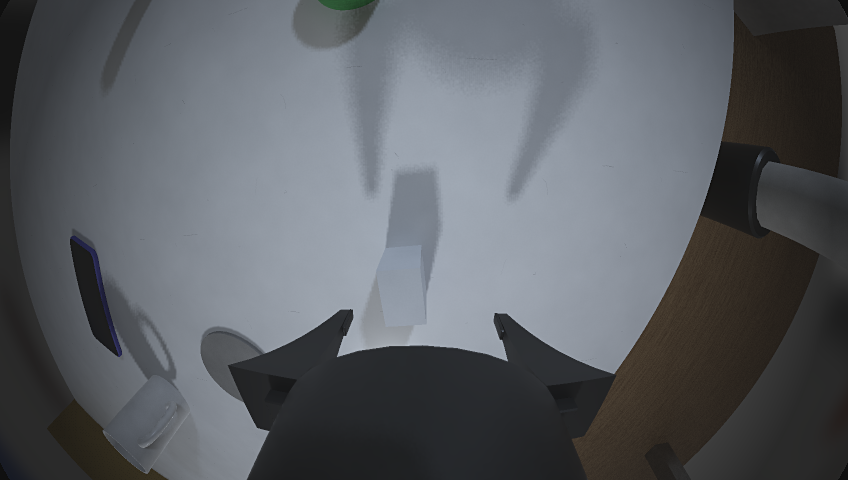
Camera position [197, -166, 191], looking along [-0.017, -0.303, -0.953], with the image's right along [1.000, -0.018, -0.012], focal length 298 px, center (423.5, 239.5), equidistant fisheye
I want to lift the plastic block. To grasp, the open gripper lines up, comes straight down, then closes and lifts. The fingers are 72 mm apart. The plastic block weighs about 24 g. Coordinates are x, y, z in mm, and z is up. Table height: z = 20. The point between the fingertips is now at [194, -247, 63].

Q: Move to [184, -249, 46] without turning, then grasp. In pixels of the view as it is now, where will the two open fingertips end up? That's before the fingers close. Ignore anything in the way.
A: [344, 301] and [471, 305]

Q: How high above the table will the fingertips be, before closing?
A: 26 mm

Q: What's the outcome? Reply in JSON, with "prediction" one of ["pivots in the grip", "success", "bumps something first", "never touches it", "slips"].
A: {"prediction": "success"}

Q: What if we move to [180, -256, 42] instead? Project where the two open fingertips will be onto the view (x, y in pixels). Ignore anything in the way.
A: [339, 306] and [461, 311]

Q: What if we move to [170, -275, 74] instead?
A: [313, 365] and [446, 373]

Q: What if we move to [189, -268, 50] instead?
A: [354, 331] and [477, 335]

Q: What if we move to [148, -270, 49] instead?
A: [293, 330] and [407, 339]
